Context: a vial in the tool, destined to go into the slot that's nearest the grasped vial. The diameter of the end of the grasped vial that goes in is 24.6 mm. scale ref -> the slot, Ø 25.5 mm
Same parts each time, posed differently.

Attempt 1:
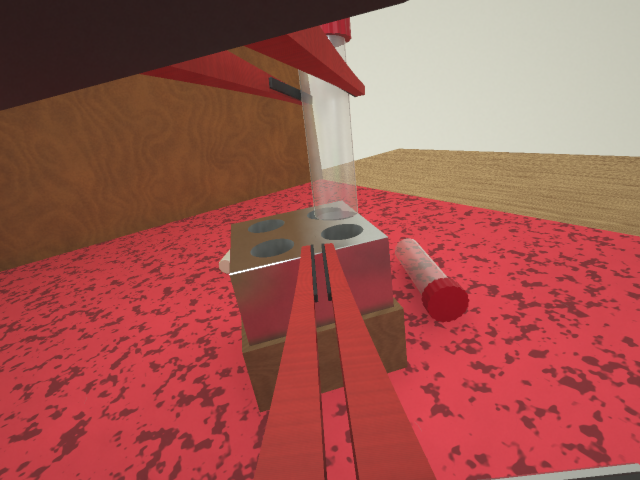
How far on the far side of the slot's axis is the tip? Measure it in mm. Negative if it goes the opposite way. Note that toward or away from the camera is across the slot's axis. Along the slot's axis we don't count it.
-5.7
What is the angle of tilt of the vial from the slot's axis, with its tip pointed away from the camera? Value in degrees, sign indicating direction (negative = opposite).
-5

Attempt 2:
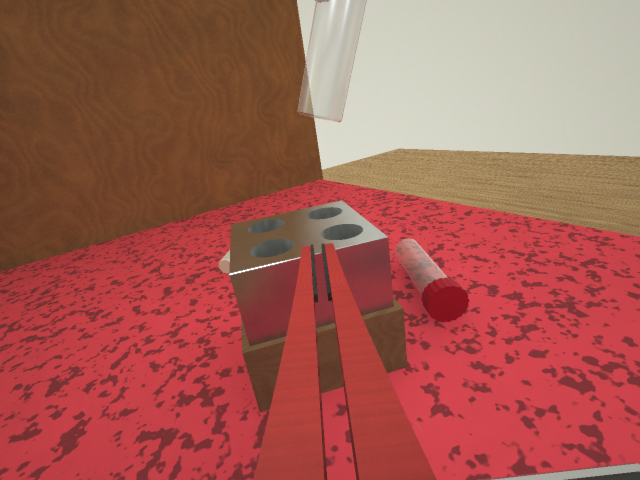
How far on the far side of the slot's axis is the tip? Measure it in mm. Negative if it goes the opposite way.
6.4
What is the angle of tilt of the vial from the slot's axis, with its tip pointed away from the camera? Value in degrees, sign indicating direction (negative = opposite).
-4

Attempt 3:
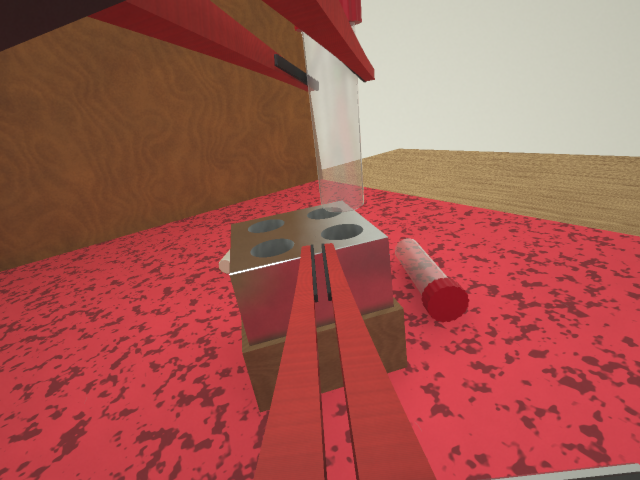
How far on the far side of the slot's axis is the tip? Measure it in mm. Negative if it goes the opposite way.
-1.1
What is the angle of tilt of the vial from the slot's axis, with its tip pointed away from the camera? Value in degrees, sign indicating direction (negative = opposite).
4

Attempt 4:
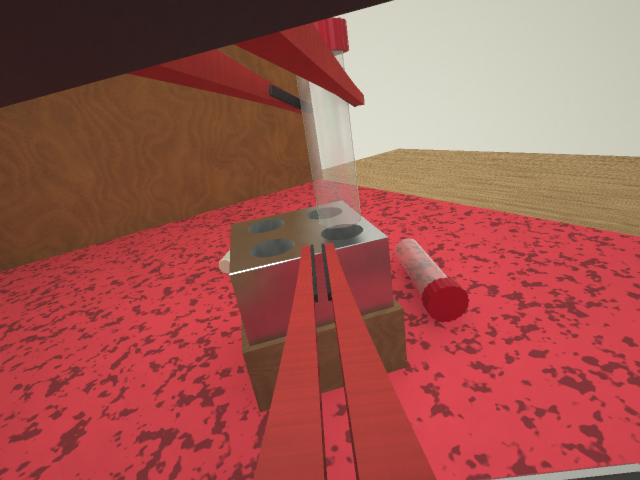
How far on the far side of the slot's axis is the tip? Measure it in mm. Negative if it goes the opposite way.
0.0
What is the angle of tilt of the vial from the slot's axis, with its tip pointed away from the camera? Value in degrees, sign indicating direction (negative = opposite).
0

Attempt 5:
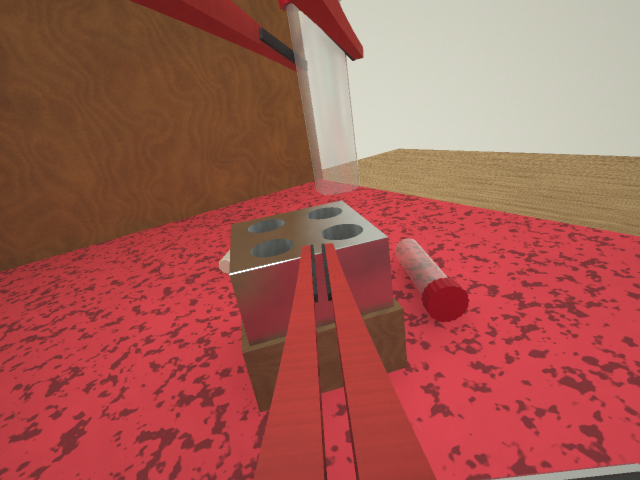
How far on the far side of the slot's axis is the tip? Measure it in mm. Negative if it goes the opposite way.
-1.6
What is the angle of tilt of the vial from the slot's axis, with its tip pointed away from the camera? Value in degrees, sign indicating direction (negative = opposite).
3

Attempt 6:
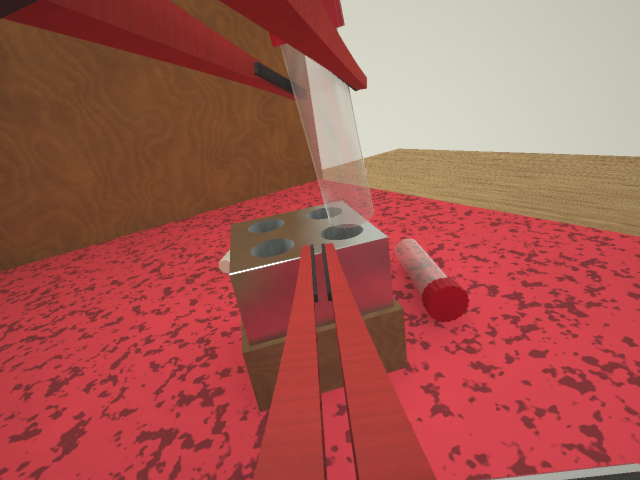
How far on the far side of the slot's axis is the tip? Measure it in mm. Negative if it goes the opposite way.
-12.4
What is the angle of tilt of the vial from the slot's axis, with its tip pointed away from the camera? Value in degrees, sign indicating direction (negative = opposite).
10

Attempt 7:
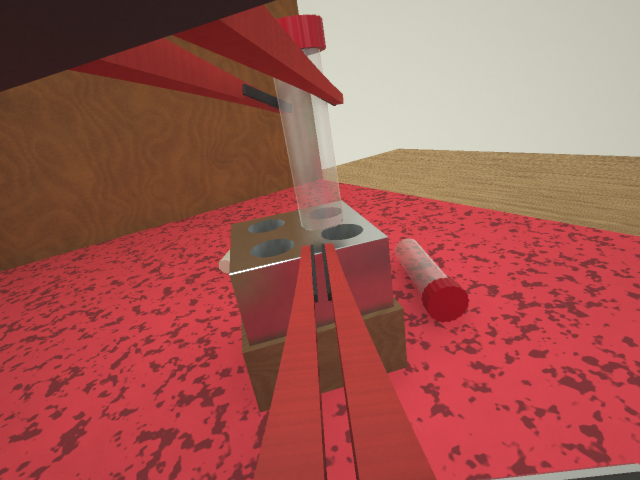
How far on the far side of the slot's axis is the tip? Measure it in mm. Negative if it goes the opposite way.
-3.7
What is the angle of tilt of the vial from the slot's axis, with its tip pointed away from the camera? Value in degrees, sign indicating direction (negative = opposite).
0

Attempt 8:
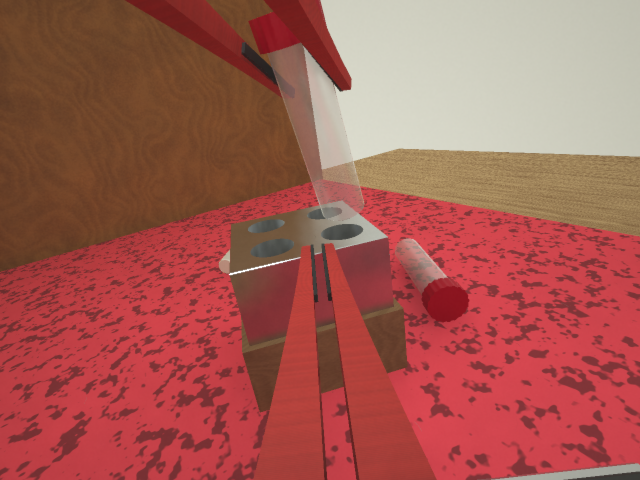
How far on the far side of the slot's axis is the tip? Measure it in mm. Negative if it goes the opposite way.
-1.4
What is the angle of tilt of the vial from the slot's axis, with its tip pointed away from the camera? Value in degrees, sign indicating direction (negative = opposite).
14
